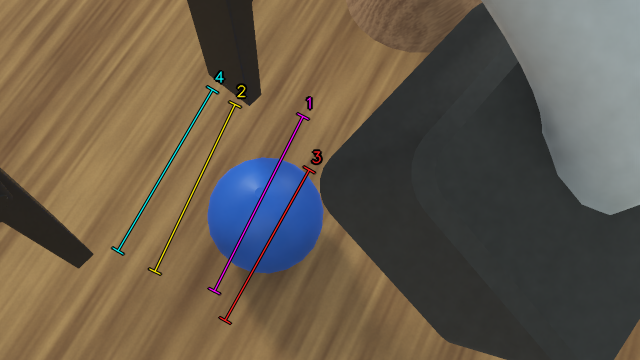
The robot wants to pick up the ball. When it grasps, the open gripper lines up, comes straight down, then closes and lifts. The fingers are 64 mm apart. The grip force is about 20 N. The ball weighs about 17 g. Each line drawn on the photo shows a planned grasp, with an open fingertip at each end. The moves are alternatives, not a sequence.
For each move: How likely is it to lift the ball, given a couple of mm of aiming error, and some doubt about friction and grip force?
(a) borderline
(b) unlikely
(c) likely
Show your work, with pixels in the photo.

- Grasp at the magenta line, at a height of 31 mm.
Open fingertips: (214, 291) and (302, 116)
Way in: clear.
The fingers overlap it by 7 mm from their tips.
They meet a corner or a slope.
That's too steep for friction to hold.
Answer: b

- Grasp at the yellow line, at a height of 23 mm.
Open fingertips: (154, 271) and (235, 104)
Way in: clear.
The fingers overlap it by 7 mm from their tips.
They meet a corner or a slope.
That's too steep for friction to hold.
Answer: b
